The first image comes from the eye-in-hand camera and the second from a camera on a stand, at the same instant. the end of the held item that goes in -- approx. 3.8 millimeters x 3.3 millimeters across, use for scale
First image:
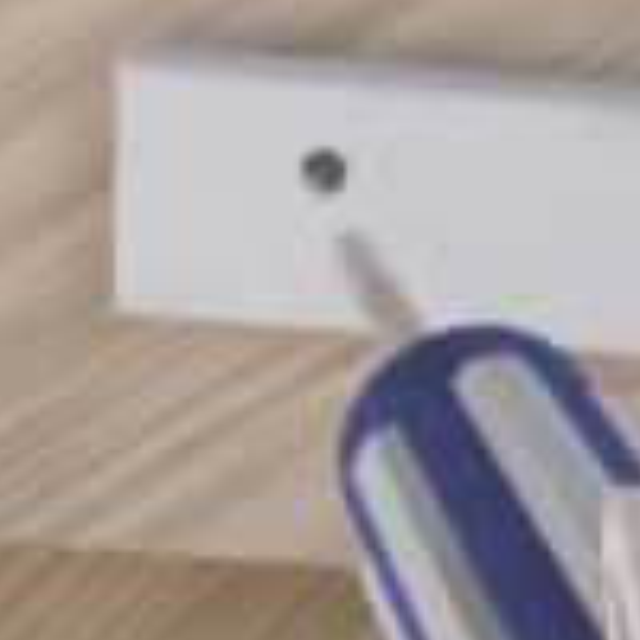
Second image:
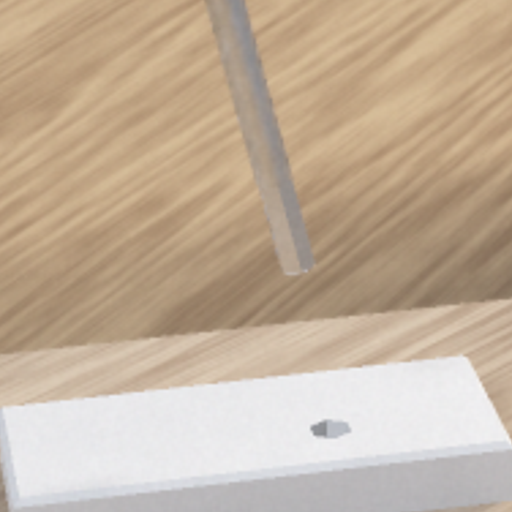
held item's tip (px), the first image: [352, 249]
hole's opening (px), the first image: [324, 172]
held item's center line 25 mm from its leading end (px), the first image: [425, 375]
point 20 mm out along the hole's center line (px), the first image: [319, 249]
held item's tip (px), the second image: [298, 267]
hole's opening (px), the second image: [330, 429]
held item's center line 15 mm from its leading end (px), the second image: [261, 134]
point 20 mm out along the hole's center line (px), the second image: [323, 251]
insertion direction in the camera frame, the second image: [0.03, 0.90, 0.43]
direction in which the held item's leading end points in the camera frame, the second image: [0.23, 0.86, 0.45]
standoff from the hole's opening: 18.4 mm
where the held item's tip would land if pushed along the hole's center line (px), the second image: [306, 430]
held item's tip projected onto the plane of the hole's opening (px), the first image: [353, 178]

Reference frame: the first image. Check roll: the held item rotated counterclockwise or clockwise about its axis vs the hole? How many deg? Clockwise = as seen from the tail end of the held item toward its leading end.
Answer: Unclear from this view: probably between 9.0° clockwise and 26.0° counterclockwise. I'd look again from closer, or from another side.

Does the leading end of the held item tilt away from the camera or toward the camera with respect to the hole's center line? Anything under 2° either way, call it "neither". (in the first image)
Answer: neither

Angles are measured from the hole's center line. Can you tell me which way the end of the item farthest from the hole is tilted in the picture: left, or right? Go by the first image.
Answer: Right

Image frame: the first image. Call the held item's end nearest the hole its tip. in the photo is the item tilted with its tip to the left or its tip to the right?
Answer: left
